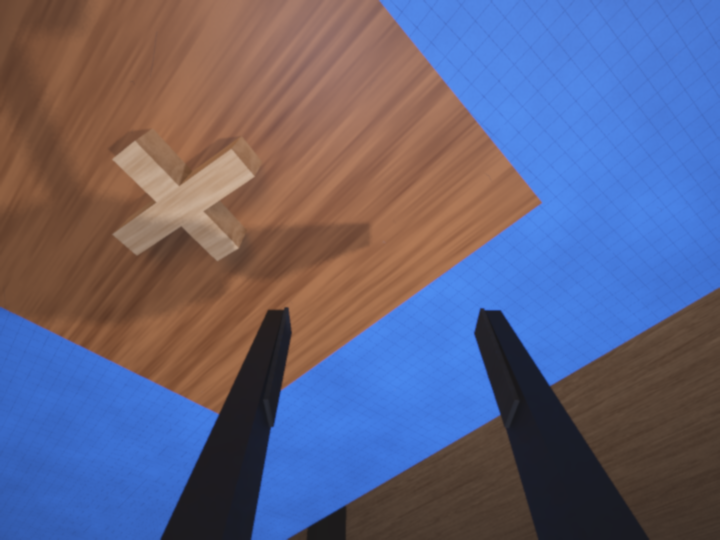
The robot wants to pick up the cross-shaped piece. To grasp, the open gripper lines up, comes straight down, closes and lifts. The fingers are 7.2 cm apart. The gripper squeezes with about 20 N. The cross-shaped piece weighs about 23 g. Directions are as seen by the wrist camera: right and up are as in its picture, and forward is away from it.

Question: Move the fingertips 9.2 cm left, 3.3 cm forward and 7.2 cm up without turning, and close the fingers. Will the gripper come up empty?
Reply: No.

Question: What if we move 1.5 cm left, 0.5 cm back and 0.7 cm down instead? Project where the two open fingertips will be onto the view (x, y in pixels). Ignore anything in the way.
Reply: (246, 339) and (439, 340)

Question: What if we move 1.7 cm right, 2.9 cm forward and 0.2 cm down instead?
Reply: (337, 317) and (494, 317)

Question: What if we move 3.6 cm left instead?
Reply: (196, 320) and (382, 320)

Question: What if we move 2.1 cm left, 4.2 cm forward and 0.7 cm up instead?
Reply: (262, 295) and (408, 296)

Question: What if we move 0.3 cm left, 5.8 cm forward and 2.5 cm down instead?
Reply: (303, 353) and (438, 353)

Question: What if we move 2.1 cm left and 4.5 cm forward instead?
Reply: (263, 308) and (407, 309)

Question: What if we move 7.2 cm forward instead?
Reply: (312, 304) and (439, 304)
